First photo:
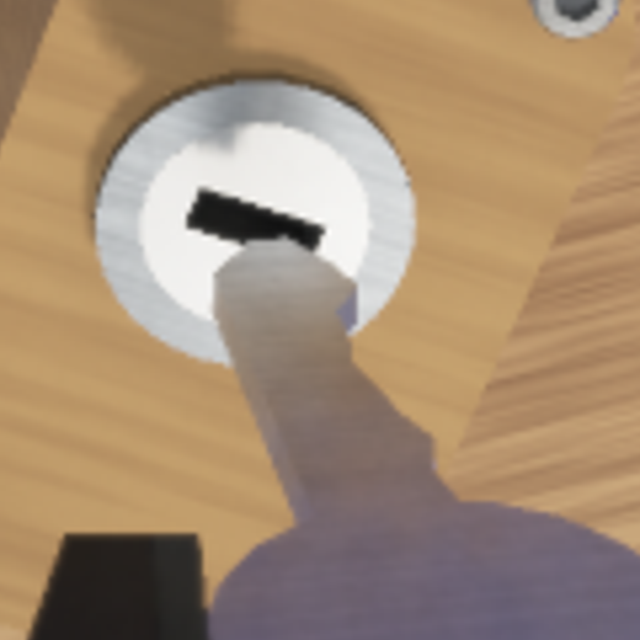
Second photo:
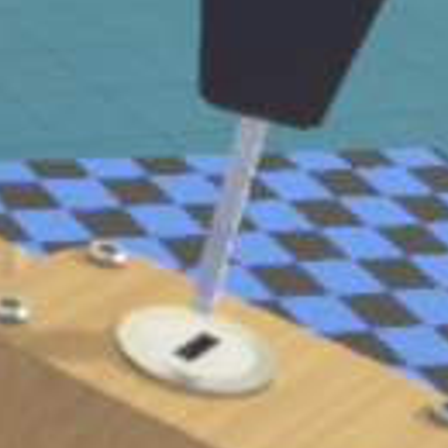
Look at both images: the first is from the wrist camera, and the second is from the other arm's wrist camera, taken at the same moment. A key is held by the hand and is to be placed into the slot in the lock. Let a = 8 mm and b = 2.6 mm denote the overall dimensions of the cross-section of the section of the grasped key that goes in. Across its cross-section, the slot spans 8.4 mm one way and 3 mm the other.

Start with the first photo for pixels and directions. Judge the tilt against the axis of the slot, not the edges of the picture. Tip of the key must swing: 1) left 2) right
2
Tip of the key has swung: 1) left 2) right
1
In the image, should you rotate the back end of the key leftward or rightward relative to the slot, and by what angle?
Leftward, 10°
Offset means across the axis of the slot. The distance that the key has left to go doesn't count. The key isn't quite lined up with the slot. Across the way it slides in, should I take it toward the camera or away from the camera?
away
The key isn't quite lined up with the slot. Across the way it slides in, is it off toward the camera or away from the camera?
toward
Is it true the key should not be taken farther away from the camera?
No
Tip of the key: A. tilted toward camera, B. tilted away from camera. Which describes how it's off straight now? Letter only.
A
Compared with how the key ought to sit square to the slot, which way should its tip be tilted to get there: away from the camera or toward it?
Away from the camera
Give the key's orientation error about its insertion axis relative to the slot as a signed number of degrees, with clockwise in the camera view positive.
-18°
